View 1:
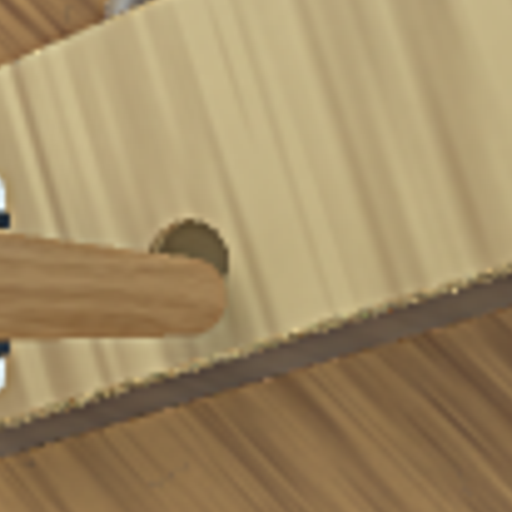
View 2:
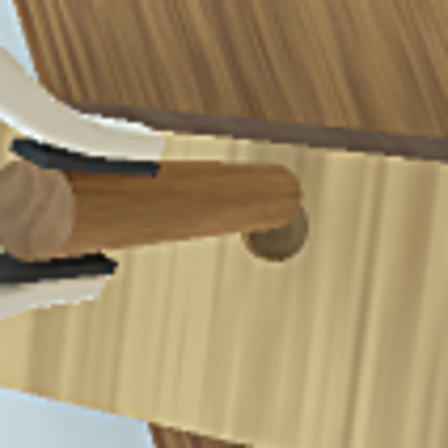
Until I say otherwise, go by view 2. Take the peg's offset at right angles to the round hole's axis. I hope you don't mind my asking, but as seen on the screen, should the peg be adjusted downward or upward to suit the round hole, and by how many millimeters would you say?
Downward, 6 mm

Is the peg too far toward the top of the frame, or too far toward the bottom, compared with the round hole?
Too far toward the top

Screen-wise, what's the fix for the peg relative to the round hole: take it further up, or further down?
Take it further down on the screen.
